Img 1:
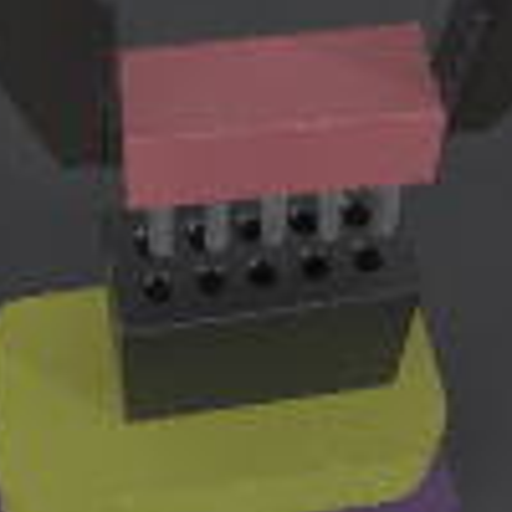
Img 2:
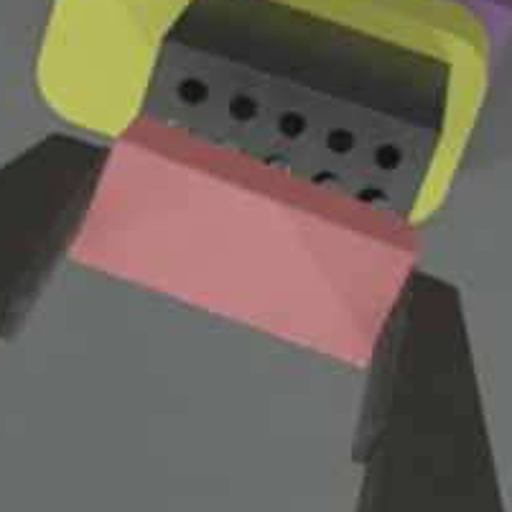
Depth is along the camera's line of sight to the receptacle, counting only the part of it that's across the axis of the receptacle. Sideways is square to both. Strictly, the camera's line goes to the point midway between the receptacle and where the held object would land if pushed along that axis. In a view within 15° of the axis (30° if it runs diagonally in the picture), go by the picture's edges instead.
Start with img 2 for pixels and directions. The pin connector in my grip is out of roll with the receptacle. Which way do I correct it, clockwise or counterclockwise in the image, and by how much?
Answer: Counterclockwise, by 4°.
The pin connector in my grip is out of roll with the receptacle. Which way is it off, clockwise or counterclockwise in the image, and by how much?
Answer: Clockwise, by 4°.
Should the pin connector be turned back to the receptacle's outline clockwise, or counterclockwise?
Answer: counterclockwise
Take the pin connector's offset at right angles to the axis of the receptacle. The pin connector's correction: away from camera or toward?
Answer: Toward the camera.
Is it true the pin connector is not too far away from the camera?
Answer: No
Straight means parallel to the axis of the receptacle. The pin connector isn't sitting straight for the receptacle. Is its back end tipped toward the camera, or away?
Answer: Toward
